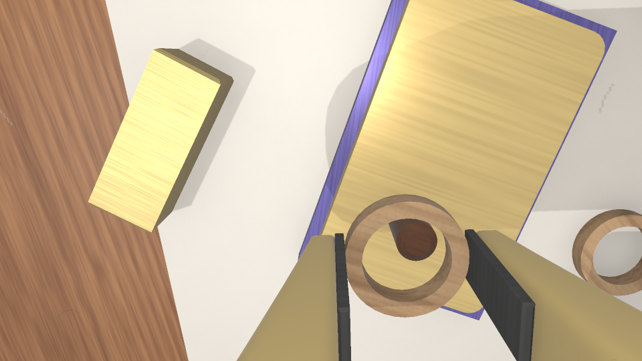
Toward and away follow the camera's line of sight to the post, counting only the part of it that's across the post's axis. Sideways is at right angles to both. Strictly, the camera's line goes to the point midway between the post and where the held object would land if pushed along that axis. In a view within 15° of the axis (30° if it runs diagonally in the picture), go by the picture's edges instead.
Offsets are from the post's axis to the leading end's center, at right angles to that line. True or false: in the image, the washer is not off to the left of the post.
False
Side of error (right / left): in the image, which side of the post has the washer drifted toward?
Left
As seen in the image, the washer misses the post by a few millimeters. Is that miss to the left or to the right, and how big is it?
To the left, 3.7 mm
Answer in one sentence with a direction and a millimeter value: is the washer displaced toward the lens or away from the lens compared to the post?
It is displaced 2.7 mm toward the lens.
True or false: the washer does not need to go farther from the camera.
False
